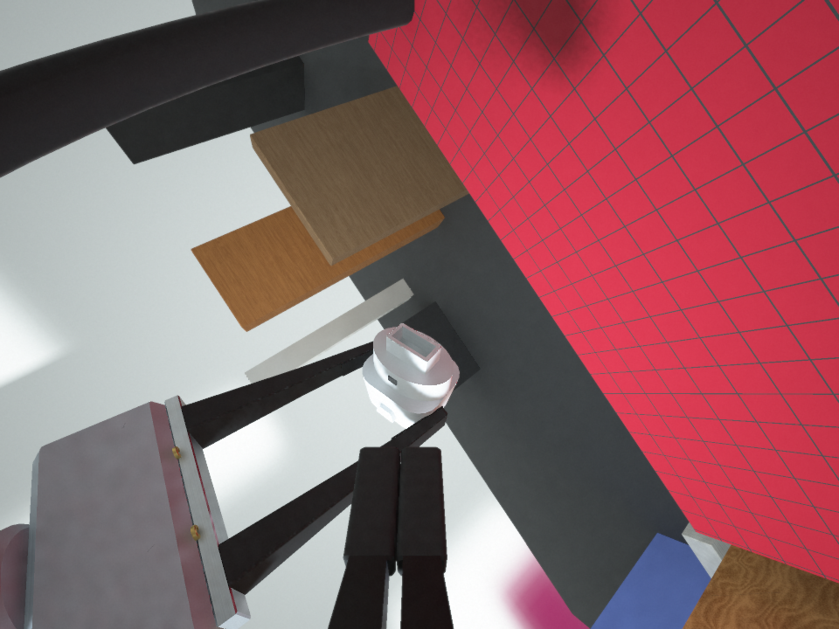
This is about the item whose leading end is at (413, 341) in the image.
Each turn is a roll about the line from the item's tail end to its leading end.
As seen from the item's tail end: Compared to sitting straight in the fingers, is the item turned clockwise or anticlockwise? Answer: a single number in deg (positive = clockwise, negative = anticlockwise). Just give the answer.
17.3
